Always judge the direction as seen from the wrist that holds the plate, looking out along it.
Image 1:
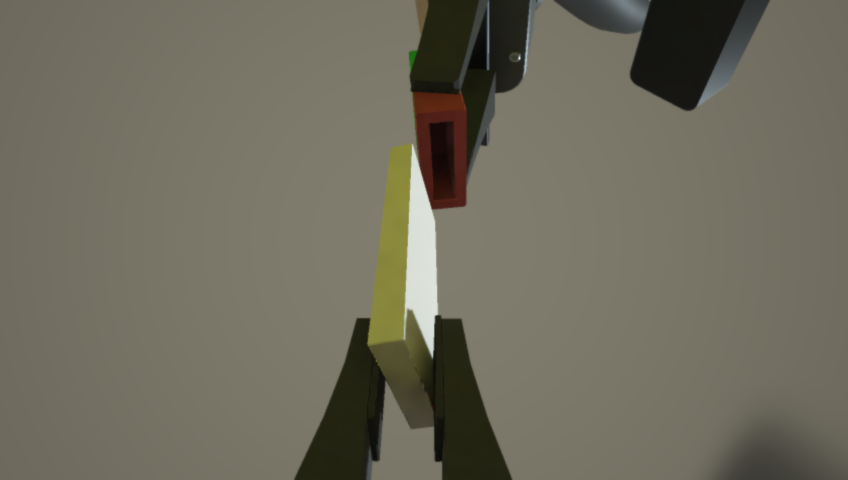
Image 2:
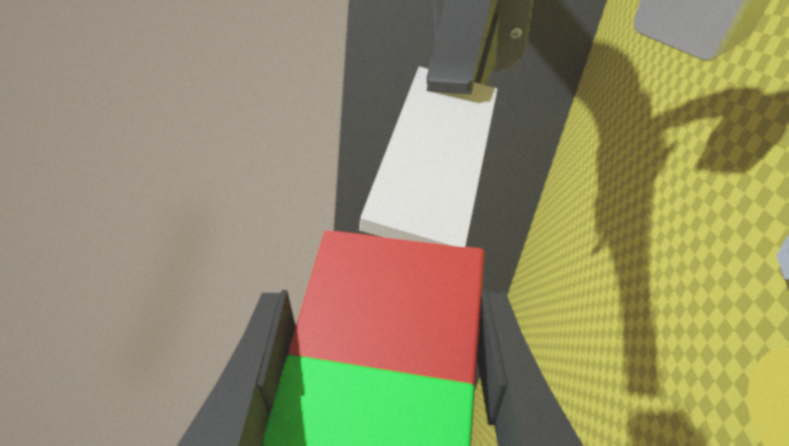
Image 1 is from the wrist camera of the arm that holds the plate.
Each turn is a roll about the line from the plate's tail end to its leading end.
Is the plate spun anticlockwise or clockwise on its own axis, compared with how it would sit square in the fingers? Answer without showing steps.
Anticlockwise
